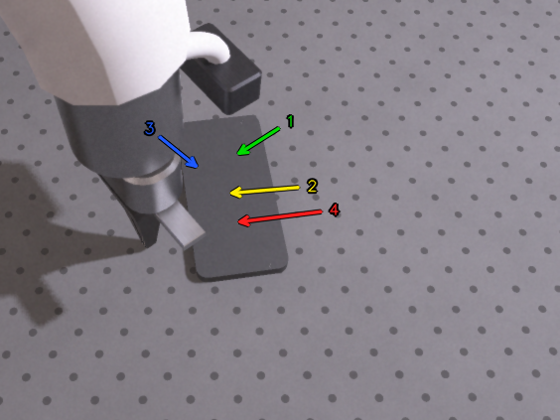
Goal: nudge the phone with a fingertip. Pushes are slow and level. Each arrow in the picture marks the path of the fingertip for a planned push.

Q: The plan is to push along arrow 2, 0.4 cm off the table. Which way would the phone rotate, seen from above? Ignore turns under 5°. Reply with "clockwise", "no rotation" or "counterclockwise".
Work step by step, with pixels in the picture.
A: The push goes from (298, 187) to (232, 193).
In the picture, it goes mostly left.
The center of mass is at (229, 193).
The push's line passes through the center of mass.
Pushing left, through the center of mass, slides it with almost no turn.
Answer: no rotation
